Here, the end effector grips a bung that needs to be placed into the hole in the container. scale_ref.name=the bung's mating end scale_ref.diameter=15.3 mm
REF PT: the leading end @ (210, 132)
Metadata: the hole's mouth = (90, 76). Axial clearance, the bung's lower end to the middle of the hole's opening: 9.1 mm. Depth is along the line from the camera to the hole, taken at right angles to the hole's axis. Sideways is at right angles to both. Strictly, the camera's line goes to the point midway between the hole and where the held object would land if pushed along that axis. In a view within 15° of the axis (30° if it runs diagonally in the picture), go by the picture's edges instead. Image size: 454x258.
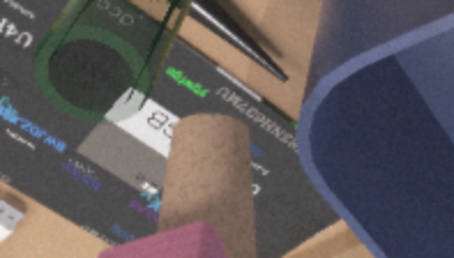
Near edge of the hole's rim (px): (102, 43)
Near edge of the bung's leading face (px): (225, 115)
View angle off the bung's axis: 62 deg
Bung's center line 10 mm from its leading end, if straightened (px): (196, 174)
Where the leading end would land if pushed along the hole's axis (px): (222, 97)
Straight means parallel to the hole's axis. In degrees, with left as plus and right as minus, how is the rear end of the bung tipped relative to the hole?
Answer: -16°
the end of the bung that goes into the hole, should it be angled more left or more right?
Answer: right
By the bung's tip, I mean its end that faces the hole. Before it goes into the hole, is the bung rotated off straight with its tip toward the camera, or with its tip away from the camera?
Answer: It's rotated with its tip toward the camera.
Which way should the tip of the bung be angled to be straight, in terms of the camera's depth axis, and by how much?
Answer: Away from the camera, 18°
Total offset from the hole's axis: 22.7 mm
